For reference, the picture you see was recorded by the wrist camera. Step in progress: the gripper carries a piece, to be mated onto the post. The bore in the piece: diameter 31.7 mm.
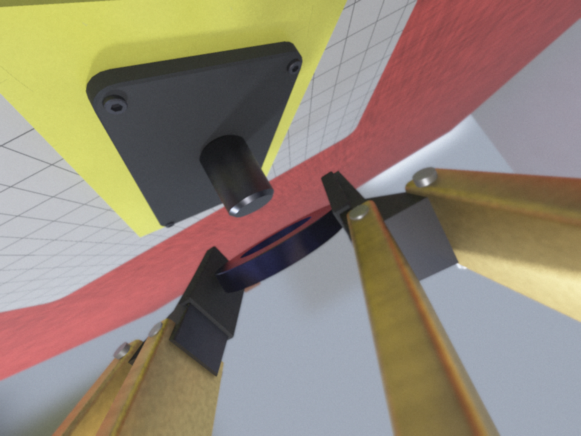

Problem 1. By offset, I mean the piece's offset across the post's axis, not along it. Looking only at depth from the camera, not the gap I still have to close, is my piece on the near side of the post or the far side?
It's on the near side.
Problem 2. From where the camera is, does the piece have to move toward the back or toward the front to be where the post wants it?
back
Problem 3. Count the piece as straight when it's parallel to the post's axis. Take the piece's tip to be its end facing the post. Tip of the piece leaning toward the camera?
Yes
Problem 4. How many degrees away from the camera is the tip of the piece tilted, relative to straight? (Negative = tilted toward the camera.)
-11°
